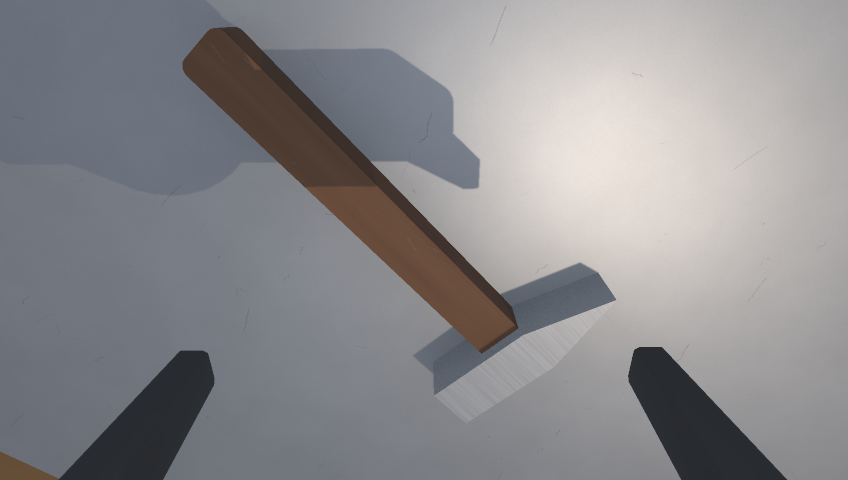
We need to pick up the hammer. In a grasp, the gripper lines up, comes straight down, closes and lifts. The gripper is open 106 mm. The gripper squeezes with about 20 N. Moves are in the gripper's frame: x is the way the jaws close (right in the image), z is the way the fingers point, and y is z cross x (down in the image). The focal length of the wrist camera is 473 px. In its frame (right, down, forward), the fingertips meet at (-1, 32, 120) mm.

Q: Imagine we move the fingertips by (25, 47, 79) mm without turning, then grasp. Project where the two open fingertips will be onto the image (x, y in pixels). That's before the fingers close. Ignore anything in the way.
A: (360, 330) and (598, 328)

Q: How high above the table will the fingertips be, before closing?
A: 7 mm

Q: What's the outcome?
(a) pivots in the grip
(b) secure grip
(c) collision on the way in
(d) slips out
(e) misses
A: b
